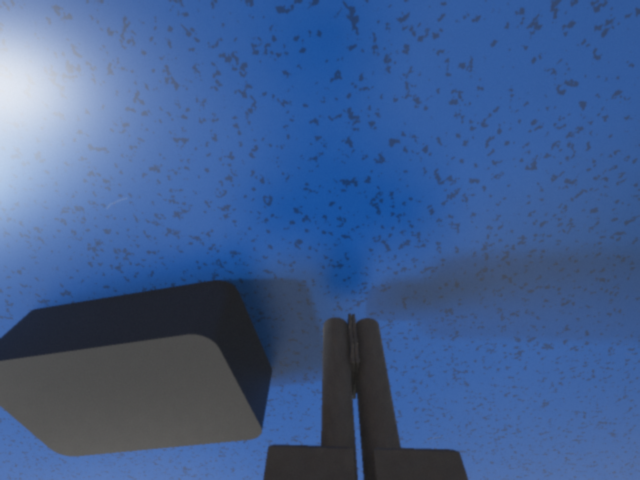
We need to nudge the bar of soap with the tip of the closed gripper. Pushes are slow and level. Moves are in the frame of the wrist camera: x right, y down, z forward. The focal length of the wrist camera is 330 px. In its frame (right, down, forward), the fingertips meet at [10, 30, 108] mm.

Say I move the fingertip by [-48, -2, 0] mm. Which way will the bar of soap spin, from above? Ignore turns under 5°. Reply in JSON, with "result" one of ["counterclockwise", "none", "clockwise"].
{"result": "counterclockwise"}

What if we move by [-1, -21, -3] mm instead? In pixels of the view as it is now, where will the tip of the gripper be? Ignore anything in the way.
[349, 269]

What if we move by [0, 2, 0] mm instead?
[350, 338]

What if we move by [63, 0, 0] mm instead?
[542, 330]

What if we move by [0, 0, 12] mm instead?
[346, 322]
